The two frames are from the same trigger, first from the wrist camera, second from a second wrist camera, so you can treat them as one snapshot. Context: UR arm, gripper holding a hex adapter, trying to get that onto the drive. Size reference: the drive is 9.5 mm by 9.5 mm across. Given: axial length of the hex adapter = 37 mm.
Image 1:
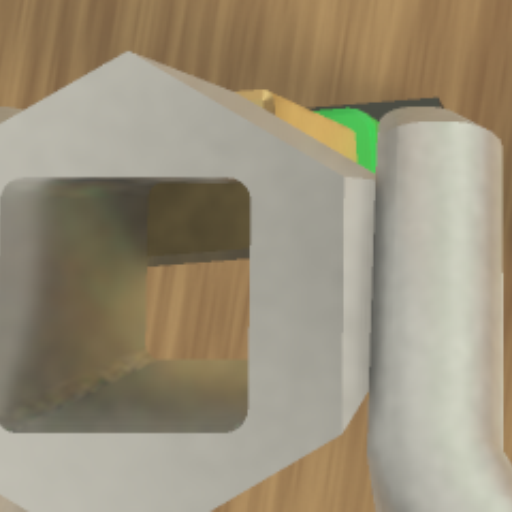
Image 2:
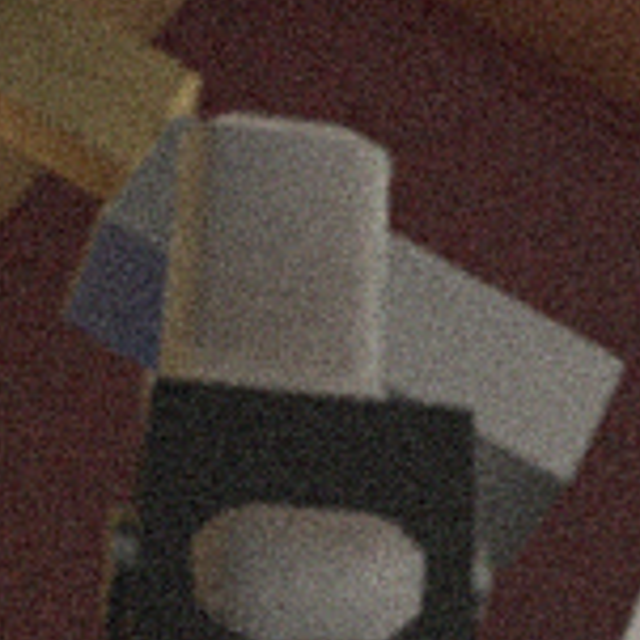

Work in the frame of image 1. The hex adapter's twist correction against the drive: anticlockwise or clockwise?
The twist correction is anticlockwise.

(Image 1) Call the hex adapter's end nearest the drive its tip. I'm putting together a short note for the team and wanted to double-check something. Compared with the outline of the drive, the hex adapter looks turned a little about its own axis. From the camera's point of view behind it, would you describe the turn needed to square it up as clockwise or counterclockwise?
Counterclockwise

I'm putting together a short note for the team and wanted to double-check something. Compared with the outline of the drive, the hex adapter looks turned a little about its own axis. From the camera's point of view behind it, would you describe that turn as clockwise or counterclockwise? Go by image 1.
Clockwise

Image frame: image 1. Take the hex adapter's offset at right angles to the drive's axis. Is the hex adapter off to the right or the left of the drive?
It's off to the right.

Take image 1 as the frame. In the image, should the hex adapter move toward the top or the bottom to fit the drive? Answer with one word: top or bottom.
top

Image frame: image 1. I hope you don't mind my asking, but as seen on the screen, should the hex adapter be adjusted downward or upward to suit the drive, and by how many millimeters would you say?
Upward, 5 mm
